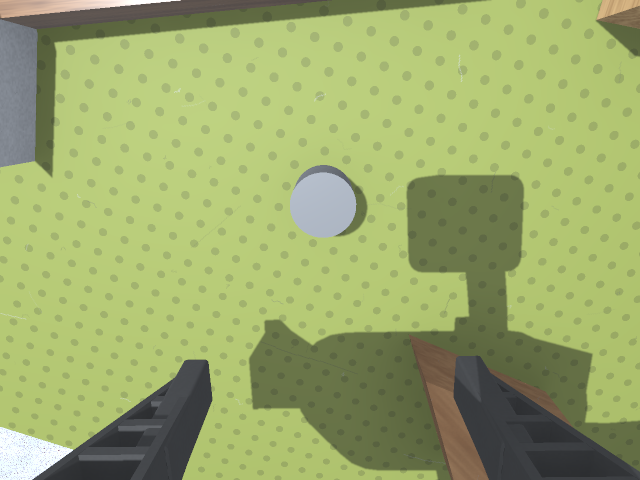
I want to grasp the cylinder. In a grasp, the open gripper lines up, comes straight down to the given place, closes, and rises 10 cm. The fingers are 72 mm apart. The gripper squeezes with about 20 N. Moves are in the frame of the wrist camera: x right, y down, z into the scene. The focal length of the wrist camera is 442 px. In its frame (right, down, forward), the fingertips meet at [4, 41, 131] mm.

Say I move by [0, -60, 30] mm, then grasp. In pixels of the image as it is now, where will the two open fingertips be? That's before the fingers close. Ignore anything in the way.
[231, 189] and [428, 184]

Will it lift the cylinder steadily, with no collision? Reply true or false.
true

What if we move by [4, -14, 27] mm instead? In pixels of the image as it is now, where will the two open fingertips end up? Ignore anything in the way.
[241, 318] and [443, 314]

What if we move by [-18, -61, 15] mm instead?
[168, 182] and [385, 177]
